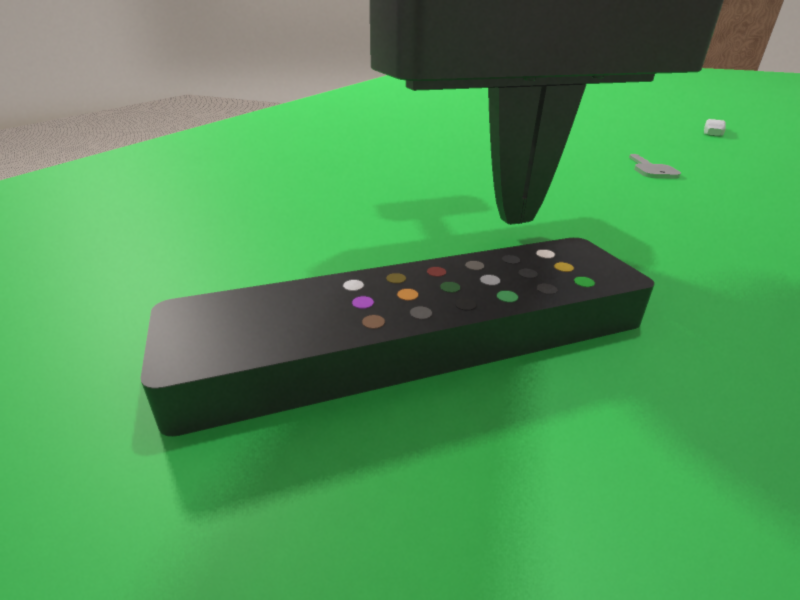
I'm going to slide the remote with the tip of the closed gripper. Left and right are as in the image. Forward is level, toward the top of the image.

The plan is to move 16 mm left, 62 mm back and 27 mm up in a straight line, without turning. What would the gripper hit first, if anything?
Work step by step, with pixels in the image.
Path of the gripper's tip: (516, 221) to (518, 218)
Height above the table: 7 mm to 33 mm
Nothing is in the way.
Answer: Nothing
